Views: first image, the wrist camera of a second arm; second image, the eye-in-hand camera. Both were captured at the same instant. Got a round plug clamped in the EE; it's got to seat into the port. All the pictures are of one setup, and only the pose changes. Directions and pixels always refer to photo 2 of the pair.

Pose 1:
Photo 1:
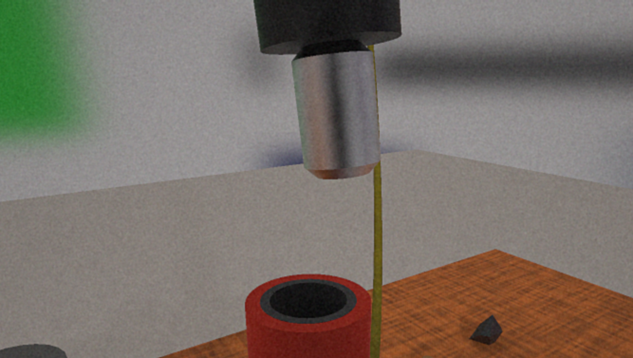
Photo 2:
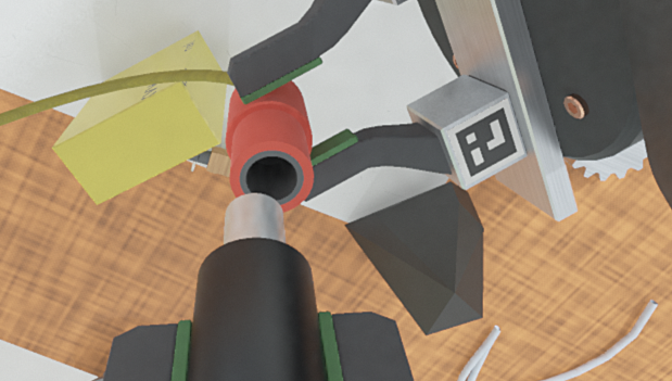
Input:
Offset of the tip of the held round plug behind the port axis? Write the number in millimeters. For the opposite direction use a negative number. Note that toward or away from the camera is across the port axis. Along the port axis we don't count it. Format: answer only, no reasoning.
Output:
-3
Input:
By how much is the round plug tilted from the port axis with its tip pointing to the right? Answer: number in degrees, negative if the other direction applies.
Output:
0
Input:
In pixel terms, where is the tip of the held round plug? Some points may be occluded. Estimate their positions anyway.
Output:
x=254, y=210
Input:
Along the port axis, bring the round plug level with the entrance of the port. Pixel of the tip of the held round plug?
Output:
x=253, y=163

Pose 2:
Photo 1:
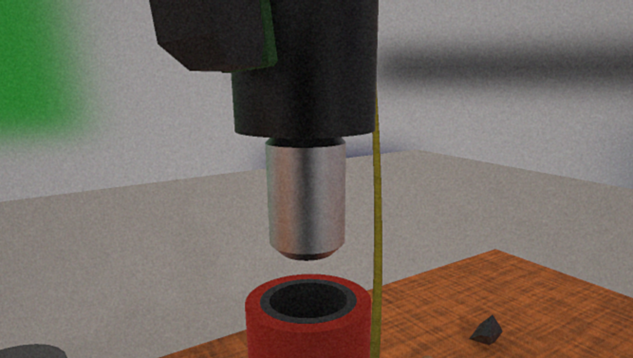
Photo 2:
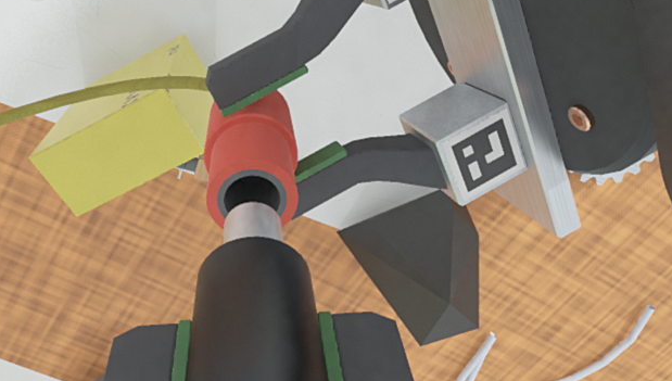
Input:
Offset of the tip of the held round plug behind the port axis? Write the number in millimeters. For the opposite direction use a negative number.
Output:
0
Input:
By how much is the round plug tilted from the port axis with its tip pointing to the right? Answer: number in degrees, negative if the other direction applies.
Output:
0
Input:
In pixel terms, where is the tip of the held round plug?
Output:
x=252, y=221
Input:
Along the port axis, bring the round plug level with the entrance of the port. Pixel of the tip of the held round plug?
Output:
x=252, y=200

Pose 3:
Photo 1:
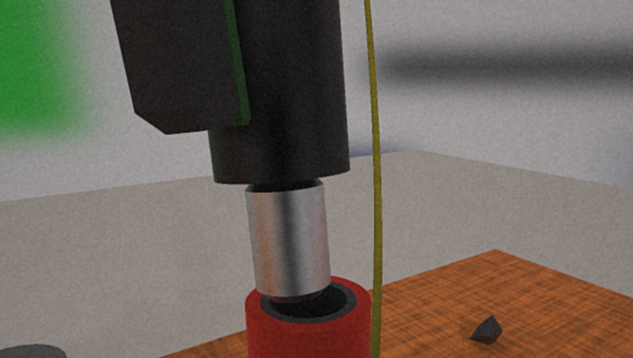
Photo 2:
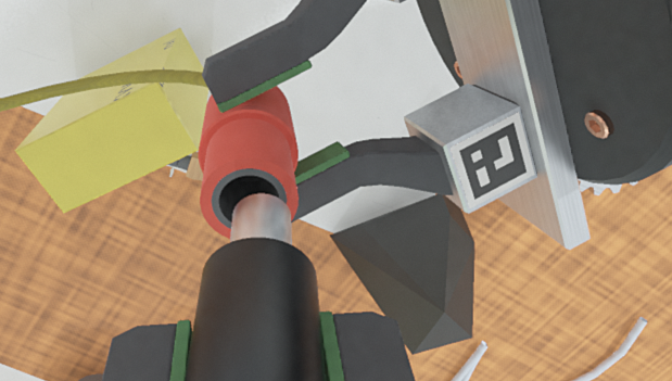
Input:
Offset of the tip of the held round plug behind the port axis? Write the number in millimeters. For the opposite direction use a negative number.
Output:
+1
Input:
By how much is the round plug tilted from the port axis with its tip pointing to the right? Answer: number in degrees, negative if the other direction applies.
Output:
+3
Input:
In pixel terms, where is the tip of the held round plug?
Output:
x=262, y=211
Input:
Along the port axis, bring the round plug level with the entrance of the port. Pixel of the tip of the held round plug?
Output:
x=261, y=205
